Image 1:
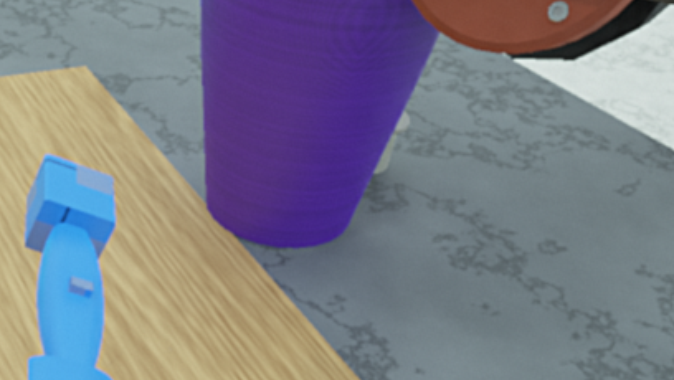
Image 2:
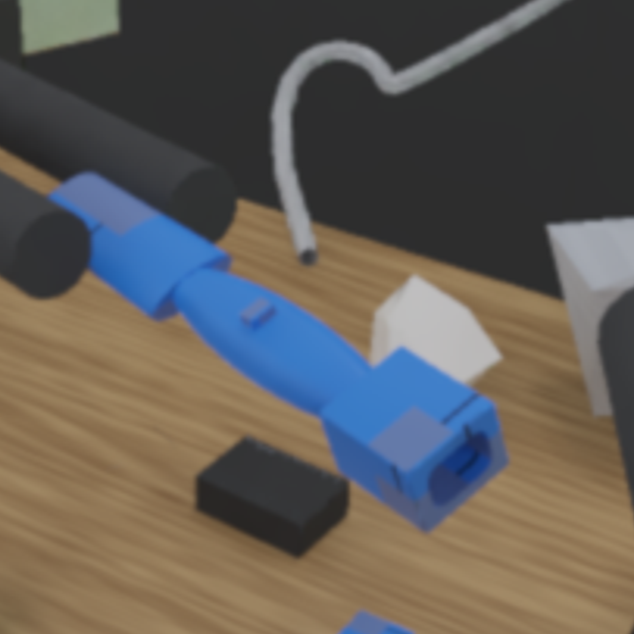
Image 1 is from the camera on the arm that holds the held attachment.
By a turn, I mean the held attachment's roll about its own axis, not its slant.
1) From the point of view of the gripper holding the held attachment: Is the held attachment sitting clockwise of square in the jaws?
yes
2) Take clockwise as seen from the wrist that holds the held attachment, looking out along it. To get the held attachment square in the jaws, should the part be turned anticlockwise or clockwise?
anticlockwise
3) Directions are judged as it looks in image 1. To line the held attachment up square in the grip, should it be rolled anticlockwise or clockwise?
anticlockwise
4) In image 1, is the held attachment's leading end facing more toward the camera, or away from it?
away
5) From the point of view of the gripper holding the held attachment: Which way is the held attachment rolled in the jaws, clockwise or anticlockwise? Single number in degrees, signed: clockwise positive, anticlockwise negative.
22.1
